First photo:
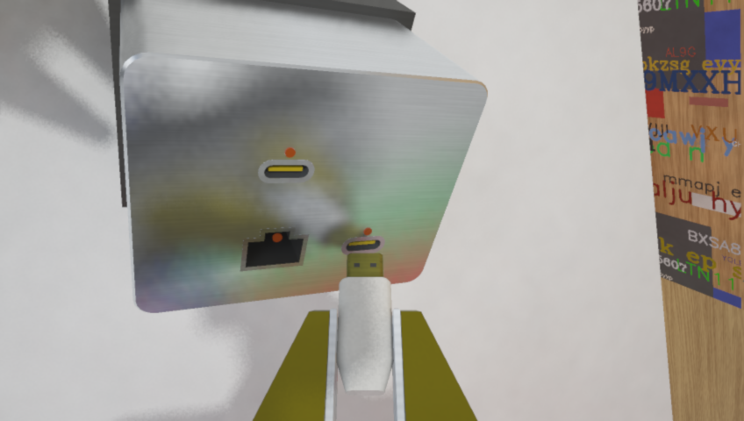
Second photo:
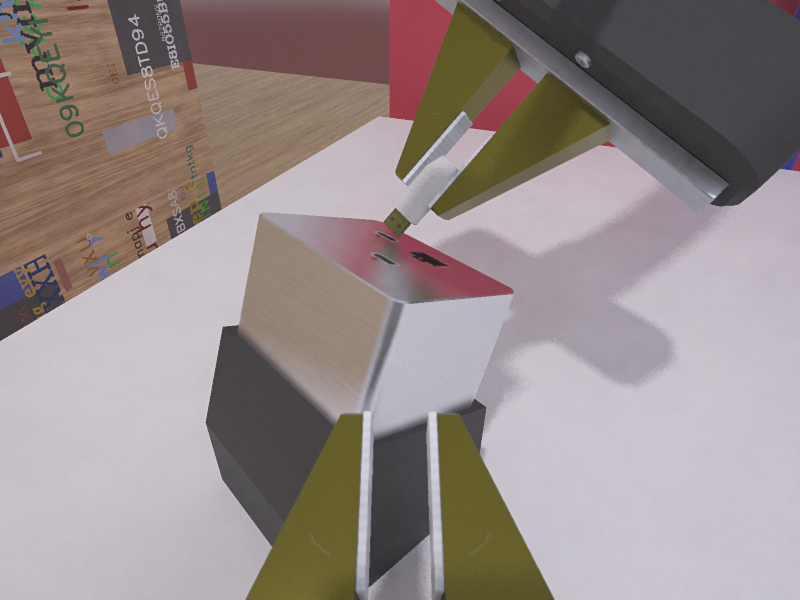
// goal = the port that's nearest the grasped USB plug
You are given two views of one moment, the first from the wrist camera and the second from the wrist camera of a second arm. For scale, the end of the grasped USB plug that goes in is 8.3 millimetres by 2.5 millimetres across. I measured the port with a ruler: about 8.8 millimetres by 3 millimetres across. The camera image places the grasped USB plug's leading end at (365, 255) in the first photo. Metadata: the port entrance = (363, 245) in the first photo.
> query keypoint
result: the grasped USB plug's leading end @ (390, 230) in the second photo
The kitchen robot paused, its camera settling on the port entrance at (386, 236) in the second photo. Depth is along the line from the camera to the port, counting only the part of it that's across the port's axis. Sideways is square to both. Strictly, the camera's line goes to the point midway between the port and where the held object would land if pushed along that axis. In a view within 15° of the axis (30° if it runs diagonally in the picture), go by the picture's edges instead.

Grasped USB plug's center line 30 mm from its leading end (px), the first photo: (365, 389)
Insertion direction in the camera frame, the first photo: [-0.37, -0.58, 0.73]
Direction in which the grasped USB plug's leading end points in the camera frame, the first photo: [0.00, -0.79, 0.61]
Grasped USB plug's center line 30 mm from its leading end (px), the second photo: (449, 163)
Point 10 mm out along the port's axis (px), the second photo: (394, 209)
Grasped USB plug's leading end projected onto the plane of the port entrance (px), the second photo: (388, 237)
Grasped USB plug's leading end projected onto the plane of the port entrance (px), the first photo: (360, 247)

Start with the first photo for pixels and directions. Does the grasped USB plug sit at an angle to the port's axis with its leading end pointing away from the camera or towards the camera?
Towards

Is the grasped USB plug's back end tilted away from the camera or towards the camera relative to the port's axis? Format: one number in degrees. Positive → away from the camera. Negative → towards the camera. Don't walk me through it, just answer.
6

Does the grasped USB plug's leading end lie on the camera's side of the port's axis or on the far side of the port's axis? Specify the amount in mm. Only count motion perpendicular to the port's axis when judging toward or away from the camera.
Far side, 0.2 mm

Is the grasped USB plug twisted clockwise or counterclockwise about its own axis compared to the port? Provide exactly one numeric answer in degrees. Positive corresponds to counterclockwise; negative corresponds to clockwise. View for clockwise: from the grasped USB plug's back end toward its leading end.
16

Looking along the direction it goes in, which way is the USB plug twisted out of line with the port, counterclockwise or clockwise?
It's twisted 16° counterclockwise out of line.

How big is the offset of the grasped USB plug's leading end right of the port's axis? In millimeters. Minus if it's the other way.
-0.8

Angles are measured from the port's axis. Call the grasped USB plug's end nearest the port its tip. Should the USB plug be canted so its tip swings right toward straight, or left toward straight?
Left

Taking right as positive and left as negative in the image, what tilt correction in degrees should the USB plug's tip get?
-25°

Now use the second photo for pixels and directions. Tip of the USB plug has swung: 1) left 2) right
1
